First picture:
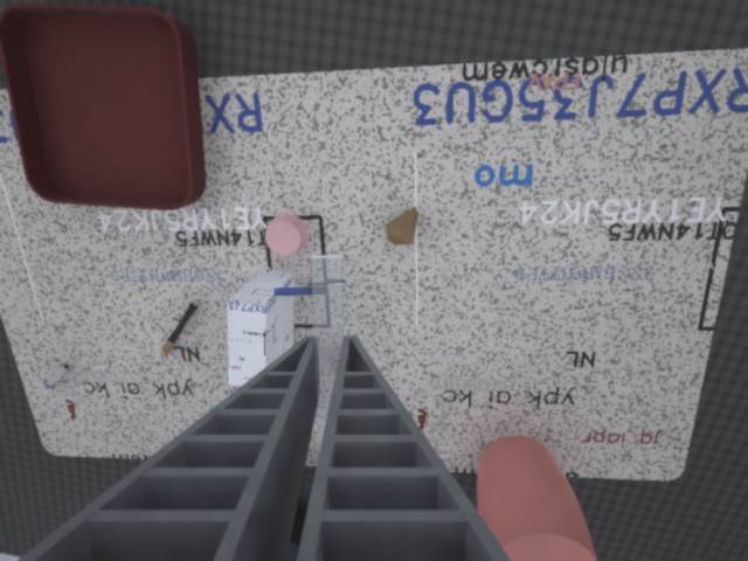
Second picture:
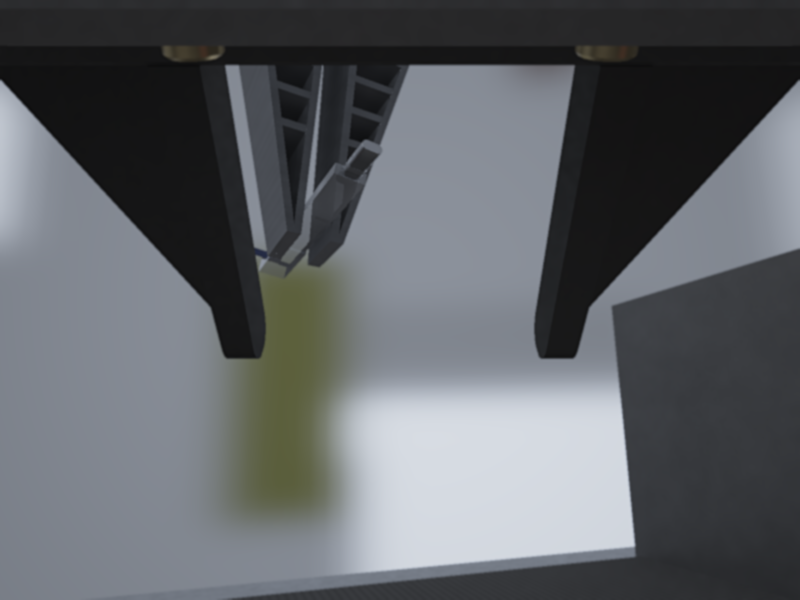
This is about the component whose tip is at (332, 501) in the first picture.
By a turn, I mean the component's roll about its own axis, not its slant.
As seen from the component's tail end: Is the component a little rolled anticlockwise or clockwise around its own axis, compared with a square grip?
anticlockwise
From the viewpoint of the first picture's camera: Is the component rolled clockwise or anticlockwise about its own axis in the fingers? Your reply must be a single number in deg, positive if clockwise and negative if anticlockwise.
-5.8
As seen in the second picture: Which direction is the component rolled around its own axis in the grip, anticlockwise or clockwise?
clockwise
